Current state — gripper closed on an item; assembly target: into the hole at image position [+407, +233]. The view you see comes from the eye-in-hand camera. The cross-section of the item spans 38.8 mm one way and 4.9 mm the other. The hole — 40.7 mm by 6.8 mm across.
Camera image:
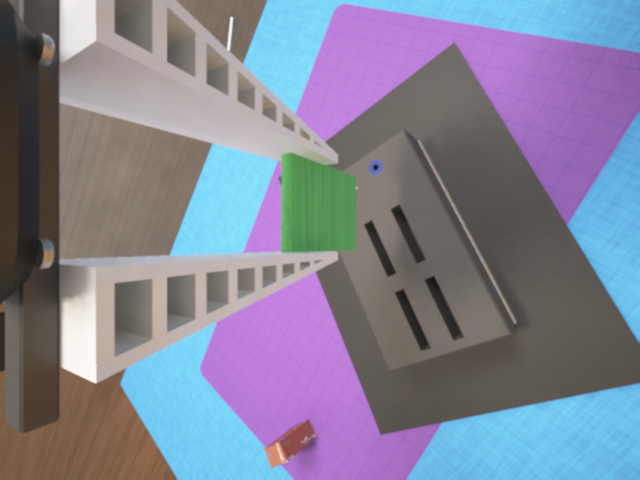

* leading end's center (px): [352, 213]
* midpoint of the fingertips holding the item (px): [321, 208]
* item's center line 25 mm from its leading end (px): [327, 209]
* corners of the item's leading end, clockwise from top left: [348, 177], [356, 176], [356, 249], [347, 249]
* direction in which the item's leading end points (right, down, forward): [0.52, 0.00, 0.85]
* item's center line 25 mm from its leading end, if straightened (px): [327, 209]
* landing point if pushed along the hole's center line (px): [391, 219]
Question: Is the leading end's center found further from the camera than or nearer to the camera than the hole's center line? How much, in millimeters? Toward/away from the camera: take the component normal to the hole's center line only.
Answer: 13 mm further
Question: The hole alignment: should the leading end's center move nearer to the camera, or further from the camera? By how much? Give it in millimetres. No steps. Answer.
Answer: 13 mm nearer
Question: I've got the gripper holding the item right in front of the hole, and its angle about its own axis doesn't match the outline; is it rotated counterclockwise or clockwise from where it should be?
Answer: It's rotated 26° clockwise from where it should be.
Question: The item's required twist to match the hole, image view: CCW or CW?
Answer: CCW
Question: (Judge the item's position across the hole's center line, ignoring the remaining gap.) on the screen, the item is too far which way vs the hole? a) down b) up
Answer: b
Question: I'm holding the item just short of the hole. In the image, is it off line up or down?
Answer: up
